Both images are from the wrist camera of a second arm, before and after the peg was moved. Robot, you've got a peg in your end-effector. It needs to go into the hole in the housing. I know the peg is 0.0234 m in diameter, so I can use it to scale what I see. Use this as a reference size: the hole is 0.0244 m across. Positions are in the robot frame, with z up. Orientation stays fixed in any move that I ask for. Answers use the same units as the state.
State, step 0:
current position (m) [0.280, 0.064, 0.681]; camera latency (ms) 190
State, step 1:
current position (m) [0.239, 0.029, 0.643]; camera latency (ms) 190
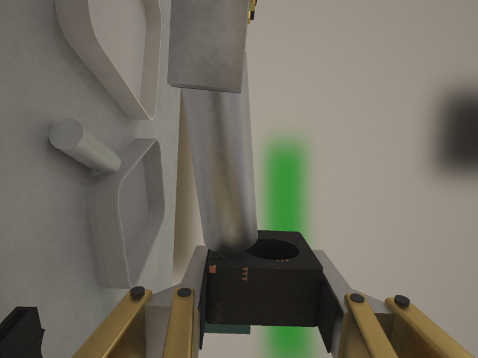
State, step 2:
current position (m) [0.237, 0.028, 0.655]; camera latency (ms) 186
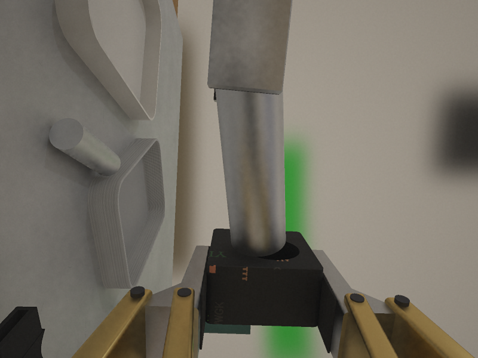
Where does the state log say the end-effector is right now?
[0.237, 0.028, 0.655]

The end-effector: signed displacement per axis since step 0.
[-0.043, -0.036, -0.026]
